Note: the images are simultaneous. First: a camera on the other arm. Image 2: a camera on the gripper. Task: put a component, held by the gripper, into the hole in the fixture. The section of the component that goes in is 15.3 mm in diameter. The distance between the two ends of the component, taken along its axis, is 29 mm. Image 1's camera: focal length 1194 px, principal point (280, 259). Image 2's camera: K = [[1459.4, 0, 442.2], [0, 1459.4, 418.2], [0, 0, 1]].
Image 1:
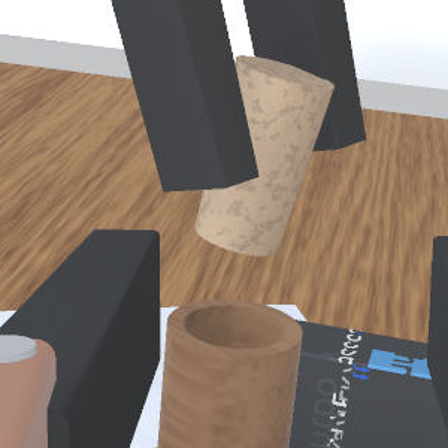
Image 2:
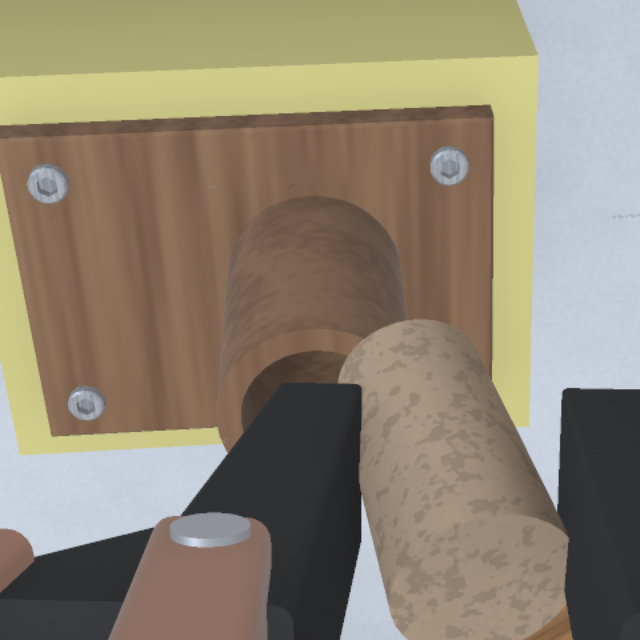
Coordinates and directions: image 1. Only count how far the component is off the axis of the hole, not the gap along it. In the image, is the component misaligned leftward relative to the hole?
Yes
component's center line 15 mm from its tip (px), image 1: (261, 153)
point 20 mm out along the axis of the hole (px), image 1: (246, 206)
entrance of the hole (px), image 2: (317, 416)
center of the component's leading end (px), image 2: (409, 379)
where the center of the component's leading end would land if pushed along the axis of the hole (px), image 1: (231, 292)
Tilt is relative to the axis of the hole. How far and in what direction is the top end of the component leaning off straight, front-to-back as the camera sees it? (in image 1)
3° away from the camera
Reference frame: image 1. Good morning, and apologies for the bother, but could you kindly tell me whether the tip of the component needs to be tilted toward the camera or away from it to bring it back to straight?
Away
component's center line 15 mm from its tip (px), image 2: (446, 479)
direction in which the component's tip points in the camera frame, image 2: [-0.24, -0.62, 0.75]
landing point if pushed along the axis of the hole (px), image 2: (403, 329)
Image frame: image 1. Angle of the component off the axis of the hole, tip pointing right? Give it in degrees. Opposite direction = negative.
-10
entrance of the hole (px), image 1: (234, 326)
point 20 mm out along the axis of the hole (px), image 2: (320, 532)
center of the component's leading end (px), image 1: (236, 238)
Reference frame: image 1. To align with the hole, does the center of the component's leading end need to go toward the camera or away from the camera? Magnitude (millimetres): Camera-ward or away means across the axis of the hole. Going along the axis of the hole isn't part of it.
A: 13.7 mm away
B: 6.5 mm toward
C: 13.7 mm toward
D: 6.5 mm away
C
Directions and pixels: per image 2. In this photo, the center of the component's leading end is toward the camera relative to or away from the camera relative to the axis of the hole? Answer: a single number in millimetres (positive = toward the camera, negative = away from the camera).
9.9
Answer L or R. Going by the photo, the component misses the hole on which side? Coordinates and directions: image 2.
R
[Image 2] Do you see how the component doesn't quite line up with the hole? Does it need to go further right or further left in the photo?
It needs to go further left.
